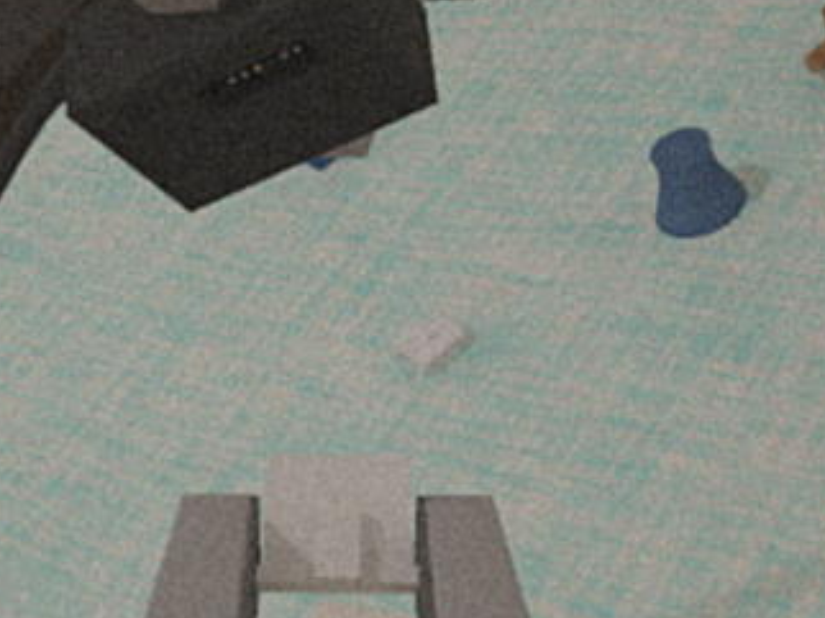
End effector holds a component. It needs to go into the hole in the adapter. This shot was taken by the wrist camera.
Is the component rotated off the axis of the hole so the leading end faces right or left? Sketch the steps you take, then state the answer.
Leading end at (338, 460)
10 mm back along its center line: (337, 541)
If it were straight, that would be at (344, 538)
The difference has a component of 7.1 px left
At about 8.64 px/mm, that's 7.1 / 8.64 = 0.8 mm
Its back end leans asin(0.8 / 10) = 5° that way, so its leading end points right
Answer: right
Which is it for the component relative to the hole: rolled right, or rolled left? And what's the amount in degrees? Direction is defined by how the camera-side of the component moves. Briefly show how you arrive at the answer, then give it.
Across its leading end, its midline runs from (266, 459) to (409, 460)
Matched to the hole, that would run from (278, 471) to (400, 448)
So it's rolled about 32° right
Answer: 32° right
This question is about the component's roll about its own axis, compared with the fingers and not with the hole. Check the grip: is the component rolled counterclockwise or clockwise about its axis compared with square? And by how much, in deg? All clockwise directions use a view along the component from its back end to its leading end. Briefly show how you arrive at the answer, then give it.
Across its leading end, its midline runs from (266, 459) to (409, 460)
Square in the fingers, that would run from (266, 459) to (409, 460)
So it's rolled about 0°
Answer: 0°
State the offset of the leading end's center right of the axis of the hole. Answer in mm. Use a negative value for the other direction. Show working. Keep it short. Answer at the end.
Leading end at (338, 460), hole at (258, 77)
Gap along the axis ≈ 50.1 mm
Pushed straight in, it lands at (310, 126)
Its miss has a component of 48.8 px right
Scale that way ≈ 7.63 px/mm
Offset = 48.8 / 7.63 = 6.4 mm
Answer: 6.4
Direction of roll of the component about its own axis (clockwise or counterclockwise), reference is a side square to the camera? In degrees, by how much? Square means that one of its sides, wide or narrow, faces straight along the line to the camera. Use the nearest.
0°
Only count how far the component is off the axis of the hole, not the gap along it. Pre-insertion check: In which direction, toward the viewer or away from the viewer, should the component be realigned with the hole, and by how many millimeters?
Toward the viewer, 10.4 mm
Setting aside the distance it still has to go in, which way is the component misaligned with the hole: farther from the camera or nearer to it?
Farther
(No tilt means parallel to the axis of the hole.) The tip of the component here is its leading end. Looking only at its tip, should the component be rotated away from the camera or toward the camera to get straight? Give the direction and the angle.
Away from the camera, 7°
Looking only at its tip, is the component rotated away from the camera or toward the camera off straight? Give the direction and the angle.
Toward the camera, 7°
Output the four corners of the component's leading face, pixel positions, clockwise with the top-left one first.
(265, 453), (410, 454), (408, 466), (267, 465)
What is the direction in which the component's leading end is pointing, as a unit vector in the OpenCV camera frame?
[-0.01, -0.94, 0.35]
